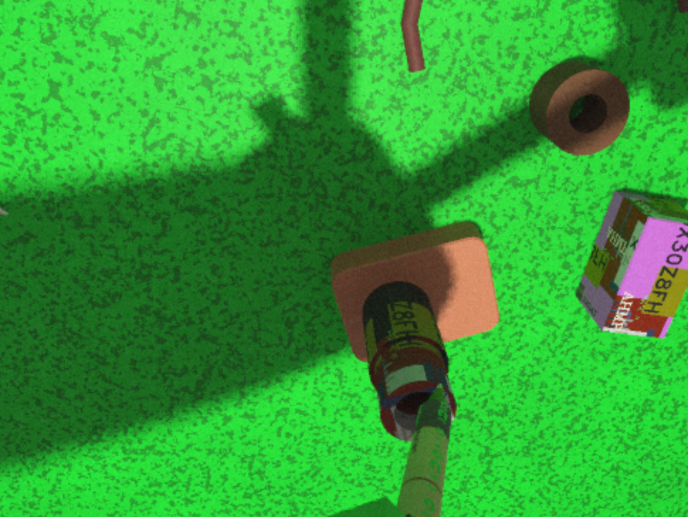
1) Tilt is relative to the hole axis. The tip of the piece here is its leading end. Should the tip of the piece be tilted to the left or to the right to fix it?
The tip should be tilted to the left.
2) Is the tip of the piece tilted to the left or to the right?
The tip is tilted to the right.
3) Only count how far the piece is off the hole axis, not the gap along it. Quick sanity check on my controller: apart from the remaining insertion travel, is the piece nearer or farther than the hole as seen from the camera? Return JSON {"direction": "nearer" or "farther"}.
{"direction": "nearer"}
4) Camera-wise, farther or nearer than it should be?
Nearer
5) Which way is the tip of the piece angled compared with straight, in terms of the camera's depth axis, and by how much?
Away from the camera, 17°
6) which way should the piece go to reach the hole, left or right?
left
